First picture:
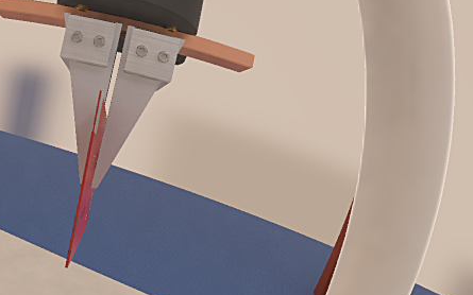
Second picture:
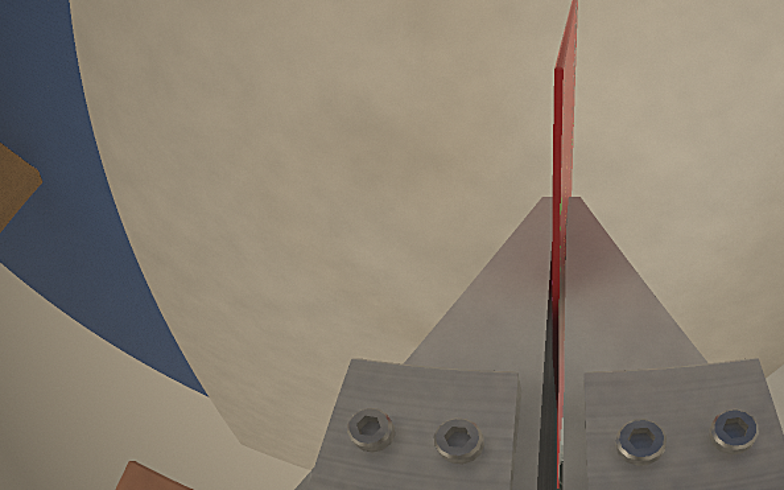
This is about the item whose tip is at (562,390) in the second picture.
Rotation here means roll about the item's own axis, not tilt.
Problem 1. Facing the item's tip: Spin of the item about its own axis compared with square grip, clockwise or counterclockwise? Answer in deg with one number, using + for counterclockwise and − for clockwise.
2
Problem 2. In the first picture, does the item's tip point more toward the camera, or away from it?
toward
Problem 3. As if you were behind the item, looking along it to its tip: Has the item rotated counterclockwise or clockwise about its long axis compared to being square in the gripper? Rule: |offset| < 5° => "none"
none
